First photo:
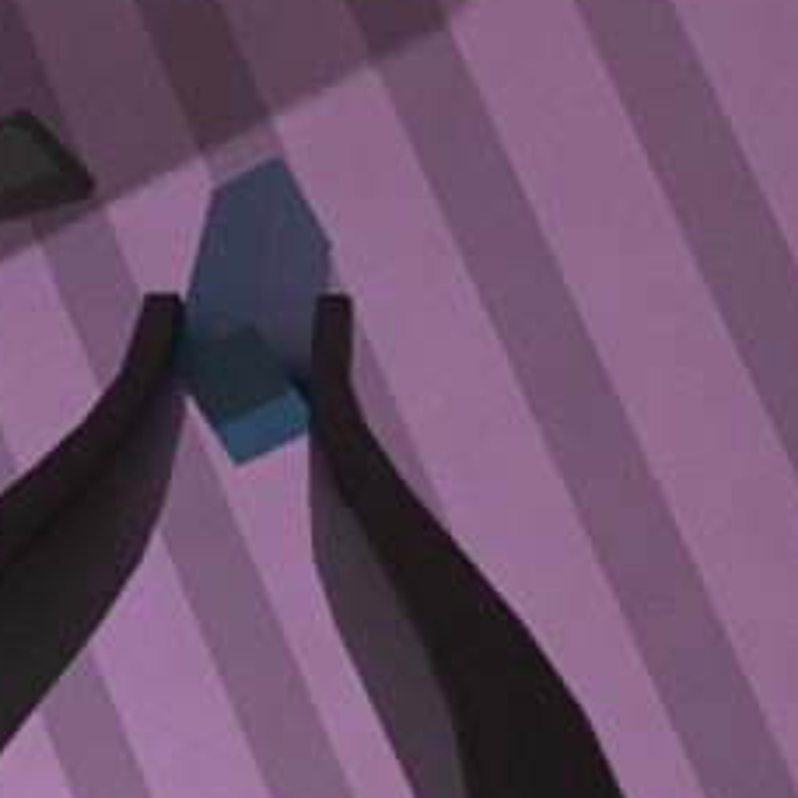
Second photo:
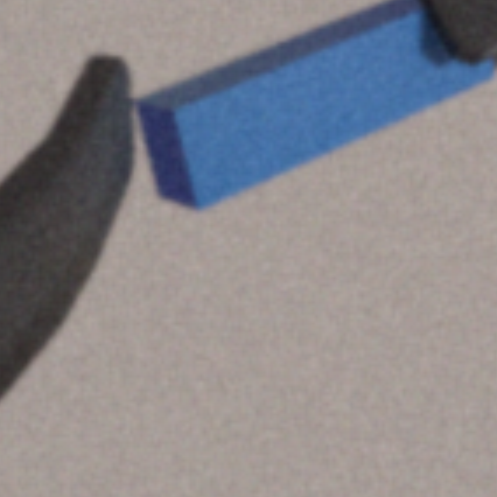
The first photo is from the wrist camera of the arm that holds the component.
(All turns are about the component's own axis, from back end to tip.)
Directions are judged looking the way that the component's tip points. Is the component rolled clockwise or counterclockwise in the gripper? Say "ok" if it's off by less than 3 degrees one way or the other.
Counterclockwise
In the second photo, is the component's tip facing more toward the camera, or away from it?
Toward
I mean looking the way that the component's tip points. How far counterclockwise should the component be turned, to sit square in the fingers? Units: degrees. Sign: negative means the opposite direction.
-29
